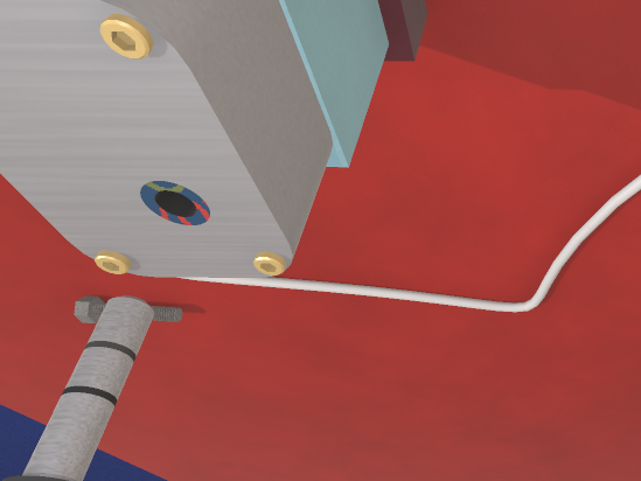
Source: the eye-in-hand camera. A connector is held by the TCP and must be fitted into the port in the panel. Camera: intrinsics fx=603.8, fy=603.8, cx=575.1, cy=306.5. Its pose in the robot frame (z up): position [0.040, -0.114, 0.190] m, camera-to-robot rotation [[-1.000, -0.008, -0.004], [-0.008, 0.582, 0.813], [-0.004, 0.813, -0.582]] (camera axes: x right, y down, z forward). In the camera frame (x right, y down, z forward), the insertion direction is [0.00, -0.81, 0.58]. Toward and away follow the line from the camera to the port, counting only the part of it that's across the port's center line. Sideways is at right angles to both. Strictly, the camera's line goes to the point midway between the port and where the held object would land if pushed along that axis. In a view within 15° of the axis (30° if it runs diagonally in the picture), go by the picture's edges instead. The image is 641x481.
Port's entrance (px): [175, 203]
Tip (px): [133, 303]
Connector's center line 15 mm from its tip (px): [95, 387]
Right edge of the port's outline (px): [196, 212]
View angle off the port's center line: 54 degrees
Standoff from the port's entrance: 20 mm
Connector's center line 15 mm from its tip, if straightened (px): [89, 387]
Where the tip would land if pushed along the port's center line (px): [181, 213]
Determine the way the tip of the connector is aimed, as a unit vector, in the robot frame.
[0.05, 0.00, -1.00]
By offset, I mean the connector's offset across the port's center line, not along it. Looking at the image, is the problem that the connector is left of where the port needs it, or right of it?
It's right of it.
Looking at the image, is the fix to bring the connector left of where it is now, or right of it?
The fix is to bring it left.
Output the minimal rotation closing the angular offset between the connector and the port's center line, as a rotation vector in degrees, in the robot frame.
[0, 3, 0]
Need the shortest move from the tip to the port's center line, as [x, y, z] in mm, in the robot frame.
[-0.3, -2.4, 0.0]
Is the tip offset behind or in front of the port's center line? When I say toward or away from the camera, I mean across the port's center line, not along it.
Behind
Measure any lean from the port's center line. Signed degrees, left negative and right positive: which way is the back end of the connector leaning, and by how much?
+2°
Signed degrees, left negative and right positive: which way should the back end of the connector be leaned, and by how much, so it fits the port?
-2°
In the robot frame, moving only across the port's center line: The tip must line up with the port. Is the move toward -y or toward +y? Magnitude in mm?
-y, 2 mm
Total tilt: 3 degrees
